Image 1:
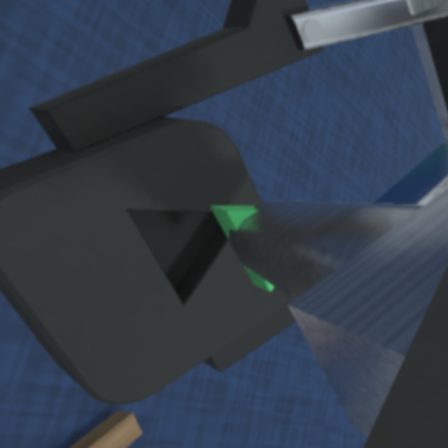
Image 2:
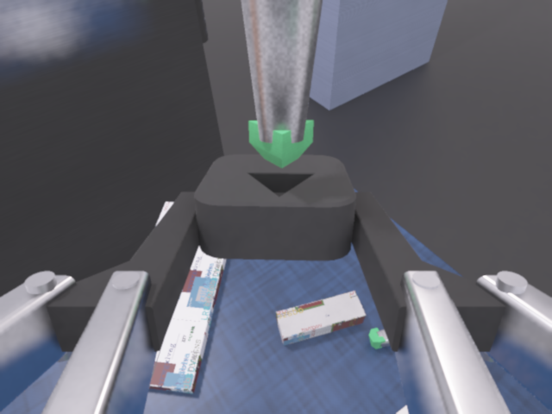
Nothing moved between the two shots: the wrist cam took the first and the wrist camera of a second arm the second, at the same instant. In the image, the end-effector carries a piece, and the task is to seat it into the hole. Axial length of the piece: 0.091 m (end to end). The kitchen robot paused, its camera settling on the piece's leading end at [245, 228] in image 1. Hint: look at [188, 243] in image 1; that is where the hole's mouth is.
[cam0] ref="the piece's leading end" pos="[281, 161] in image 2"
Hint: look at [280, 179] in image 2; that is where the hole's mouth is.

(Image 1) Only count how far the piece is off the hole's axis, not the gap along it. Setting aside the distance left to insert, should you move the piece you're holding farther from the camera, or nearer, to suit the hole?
Nearer

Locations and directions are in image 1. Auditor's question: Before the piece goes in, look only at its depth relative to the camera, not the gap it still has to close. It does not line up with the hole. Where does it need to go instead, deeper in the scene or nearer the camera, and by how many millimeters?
Nearer the camera, 4.4 mm

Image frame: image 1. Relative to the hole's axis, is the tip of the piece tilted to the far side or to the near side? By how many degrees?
0 degrees

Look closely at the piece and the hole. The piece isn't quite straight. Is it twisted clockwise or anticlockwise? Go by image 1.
anticlockwise

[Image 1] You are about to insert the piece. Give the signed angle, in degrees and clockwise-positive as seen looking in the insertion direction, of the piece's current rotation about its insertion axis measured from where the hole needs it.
-2°

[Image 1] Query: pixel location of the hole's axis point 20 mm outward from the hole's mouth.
[246, 265]

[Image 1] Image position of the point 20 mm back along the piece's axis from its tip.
[310, 249]

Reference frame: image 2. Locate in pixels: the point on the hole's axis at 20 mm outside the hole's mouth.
[280, 105]

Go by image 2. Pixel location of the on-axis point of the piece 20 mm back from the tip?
[281, 76]

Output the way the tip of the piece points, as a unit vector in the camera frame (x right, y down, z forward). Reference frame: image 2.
[0.00, 0.90, 0.43]

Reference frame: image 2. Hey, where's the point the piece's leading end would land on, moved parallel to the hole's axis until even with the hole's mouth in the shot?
[281, 190]

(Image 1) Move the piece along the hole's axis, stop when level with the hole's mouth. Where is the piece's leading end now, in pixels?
[224, 222]
